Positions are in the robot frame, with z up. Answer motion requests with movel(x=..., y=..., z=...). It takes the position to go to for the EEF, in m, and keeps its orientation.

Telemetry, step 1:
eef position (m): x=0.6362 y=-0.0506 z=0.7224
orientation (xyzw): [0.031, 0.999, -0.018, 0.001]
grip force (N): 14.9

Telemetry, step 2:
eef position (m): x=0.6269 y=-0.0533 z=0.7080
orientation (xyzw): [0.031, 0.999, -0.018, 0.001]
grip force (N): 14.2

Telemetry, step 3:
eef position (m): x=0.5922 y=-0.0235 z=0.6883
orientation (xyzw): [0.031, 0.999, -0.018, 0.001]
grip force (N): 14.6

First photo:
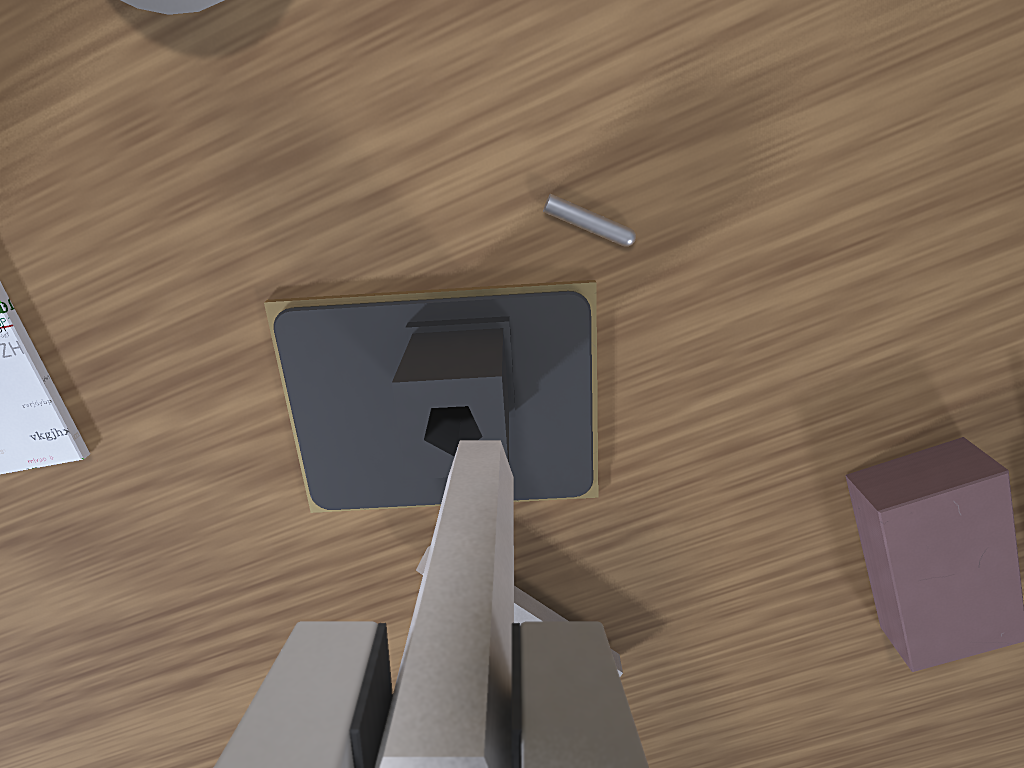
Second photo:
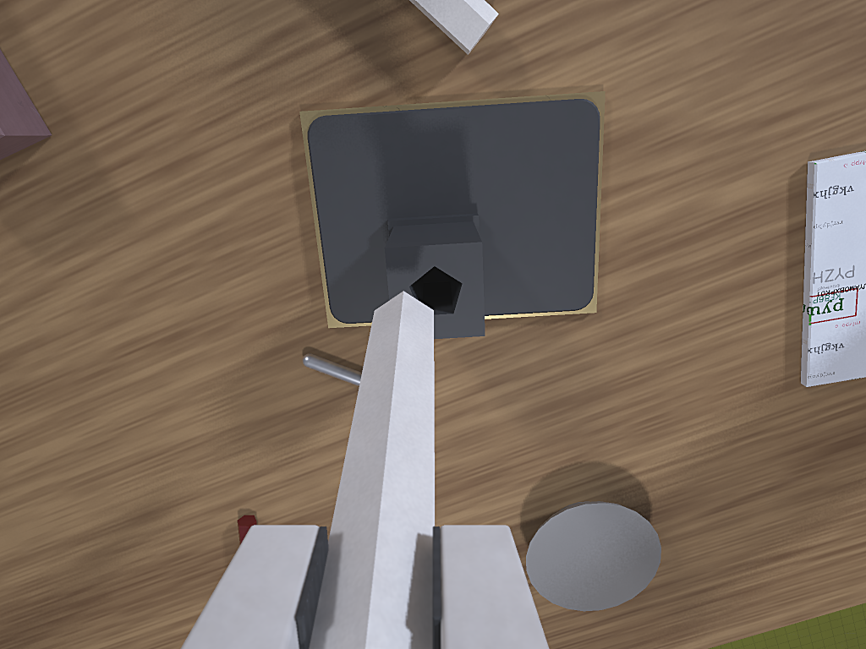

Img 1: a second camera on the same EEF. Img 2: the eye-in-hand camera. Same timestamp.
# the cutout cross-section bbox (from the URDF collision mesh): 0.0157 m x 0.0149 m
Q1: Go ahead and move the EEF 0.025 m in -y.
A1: movel(x=0.5922, y=-0.0485, z=0.6883)
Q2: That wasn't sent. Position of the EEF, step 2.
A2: x=0.6269 y=-0.0533 z=0.7080
